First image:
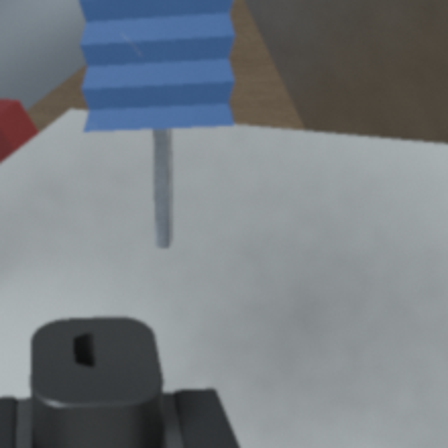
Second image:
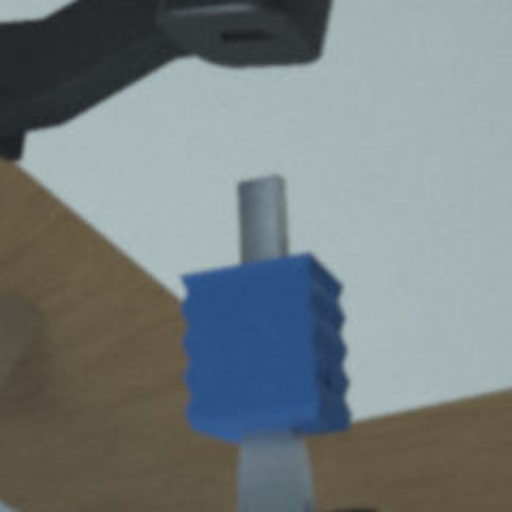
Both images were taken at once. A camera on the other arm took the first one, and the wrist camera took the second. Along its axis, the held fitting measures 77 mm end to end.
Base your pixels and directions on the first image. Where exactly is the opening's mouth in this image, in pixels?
(84, 349)

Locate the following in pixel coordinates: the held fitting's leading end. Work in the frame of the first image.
(164, 243)

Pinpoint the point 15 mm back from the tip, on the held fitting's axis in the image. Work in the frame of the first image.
(162, 110)

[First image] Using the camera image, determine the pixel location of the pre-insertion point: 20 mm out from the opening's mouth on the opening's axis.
(79, 204)

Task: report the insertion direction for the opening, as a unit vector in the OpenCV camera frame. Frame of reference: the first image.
[0.06, 0.84, 0.54]

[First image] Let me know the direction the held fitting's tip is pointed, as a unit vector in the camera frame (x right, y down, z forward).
[0.05, 0.96, 0.28]

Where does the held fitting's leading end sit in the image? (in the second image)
(258, 180)

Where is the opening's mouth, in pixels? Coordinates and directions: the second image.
(245, 36)

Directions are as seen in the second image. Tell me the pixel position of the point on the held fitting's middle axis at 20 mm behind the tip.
(266, 328)

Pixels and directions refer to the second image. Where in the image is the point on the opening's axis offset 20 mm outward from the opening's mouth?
(212, 197)

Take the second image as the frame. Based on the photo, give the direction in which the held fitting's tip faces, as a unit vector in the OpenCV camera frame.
[-0.04, -0.99, 0.14]

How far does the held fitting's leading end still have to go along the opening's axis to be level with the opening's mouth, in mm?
14.7 mm

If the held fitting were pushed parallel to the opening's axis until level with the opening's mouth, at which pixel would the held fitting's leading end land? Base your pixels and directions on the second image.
(281, 69)

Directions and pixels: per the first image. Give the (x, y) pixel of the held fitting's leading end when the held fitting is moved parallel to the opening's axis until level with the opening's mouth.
(161, 347)

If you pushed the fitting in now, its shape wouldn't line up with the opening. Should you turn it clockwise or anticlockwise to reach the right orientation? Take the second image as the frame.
Turn it anticlockwise.

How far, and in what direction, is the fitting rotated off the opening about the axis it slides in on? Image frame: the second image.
10 degrees clockwise

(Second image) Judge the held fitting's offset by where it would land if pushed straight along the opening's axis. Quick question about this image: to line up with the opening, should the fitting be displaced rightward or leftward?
It should be displaced leftward.

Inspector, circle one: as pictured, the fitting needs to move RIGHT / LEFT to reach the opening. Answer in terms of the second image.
Left

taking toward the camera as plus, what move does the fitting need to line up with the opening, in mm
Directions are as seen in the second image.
+8.1 mm

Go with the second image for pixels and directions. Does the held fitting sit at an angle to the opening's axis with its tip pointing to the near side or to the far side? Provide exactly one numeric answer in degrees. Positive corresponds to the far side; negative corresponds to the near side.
10

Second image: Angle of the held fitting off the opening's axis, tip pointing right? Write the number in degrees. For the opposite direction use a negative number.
-14

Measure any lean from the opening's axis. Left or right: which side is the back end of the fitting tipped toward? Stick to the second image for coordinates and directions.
Right

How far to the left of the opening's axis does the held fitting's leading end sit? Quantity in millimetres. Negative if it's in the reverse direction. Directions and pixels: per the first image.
-9.7

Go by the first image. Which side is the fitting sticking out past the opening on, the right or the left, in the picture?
right

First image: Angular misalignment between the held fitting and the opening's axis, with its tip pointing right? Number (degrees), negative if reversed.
1
